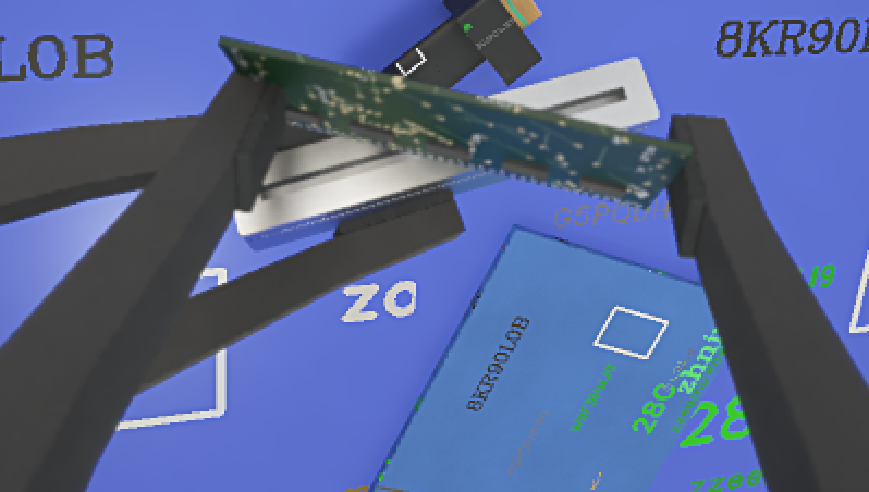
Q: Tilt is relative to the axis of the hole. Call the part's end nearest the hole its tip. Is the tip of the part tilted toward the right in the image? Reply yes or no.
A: yes

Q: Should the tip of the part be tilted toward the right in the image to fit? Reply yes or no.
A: no

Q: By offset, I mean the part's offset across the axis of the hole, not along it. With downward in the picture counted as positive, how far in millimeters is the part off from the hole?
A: +4.7 mm

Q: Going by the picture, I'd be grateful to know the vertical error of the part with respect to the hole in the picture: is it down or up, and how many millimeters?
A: Down, 4.7 mm

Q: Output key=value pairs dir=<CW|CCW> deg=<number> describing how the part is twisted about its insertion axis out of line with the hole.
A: dir=CW deg=31

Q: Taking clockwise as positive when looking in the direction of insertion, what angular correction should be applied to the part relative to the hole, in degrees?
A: -31°

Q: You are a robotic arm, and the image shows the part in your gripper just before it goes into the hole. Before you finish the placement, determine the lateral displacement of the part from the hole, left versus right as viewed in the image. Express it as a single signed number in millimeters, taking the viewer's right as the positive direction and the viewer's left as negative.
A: +1.1 mm

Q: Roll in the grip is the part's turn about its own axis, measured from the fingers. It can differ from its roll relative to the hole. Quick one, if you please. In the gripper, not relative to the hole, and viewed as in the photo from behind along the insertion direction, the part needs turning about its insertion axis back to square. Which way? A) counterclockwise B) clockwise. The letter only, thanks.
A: A

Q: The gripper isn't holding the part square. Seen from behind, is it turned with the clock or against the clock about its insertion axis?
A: It's turned with the clock.
